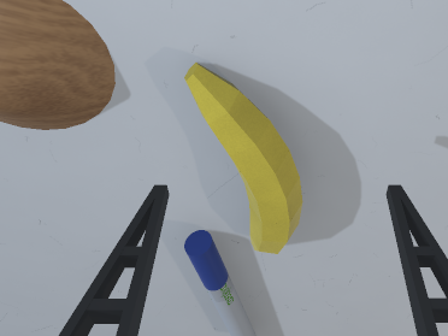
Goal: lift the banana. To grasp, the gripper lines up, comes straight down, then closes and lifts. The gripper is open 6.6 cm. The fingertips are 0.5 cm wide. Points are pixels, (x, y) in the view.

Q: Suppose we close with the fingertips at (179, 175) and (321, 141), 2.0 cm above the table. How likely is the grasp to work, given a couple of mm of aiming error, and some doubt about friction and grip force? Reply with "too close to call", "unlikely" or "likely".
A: too close to call
